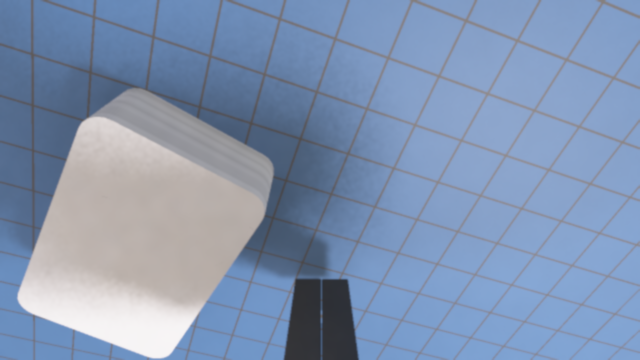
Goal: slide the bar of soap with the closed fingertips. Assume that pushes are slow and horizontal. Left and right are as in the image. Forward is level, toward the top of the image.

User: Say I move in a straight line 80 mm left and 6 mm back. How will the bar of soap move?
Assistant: It slides, and turns clockwise by about 35° (seen from above).

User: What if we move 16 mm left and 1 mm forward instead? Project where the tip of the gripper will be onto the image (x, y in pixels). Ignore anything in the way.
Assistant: (276, 293)

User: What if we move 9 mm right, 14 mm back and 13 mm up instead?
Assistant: (348, 353)

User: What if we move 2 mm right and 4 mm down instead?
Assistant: (327, 287)
